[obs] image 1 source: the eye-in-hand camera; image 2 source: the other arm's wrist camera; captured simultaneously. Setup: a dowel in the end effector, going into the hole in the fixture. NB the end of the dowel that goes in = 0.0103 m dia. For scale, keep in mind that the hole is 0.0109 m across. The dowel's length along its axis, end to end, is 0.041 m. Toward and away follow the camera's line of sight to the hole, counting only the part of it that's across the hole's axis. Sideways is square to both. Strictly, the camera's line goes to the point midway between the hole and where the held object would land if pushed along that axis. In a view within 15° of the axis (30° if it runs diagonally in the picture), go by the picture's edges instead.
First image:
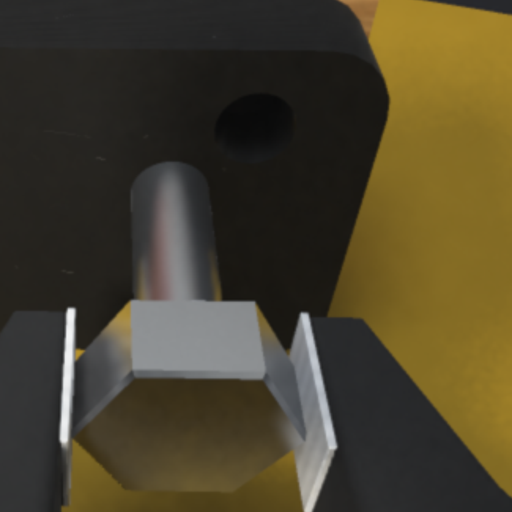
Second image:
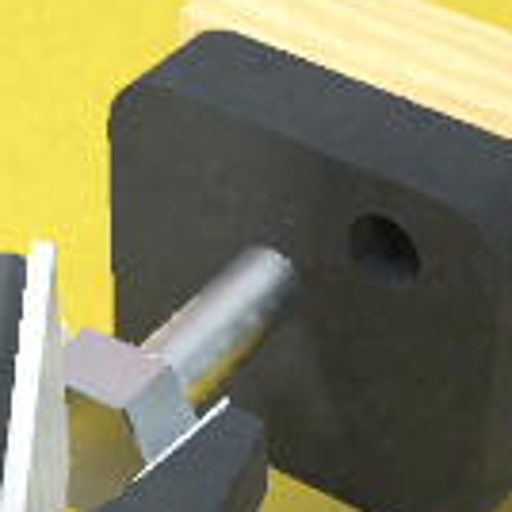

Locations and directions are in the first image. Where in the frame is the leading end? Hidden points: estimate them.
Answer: (168, 186)
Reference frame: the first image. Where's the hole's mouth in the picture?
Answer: (255, 129)
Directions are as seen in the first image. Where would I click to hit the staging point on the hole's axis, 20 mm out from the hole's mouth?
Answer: (273, 222)
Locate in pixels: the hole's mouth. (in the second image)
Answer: (383, 252)
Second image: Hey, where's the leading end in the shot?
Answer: (278, 275)
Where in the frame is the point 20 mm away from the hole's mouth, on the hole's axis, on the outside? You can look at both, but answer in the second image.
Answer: (293, 331)
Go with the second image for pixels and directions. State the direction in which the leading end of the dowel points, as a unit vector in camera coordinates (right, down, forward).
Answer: [0.58, -0.54, 0.60]
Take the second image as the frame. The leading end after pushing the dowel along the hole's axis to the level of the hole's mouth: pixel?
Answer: (308, 249)
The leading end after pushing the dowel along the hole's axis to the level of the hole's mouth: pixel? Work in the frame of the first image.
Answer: (166, 156)
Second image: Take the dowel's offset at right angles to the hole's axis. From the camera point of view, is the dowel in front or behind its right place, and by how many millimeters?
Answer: Behind, 10 mm
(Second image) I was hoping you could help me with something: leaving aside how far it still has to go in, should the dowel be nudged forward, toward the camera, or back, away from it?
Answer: forward
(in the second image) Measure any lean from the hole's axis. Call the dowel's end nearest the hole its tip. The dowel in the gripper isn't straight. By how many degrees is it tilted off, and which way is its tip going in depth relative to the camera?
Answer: 1.5°, tip toward the camera
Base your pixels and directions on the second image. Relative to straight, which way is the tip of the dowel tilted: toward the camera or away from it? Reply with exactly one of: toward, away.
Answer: toward
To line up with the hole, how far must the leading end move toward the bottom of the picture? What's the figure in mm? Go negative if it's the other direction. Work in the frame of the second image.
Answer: 7
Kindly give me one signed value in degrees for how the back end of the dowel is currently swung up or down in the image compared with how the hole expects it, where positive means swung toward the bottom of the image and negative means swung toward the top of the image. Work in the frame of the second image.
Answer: +1.9°
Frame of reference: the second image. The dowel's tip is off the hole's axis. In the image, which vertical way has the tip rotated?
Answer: Up
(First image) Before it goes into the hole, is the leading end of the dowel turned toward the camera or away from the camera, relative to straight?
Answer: toward
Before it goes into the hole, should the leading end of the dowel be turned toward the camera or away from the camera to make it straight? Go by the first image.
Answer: away
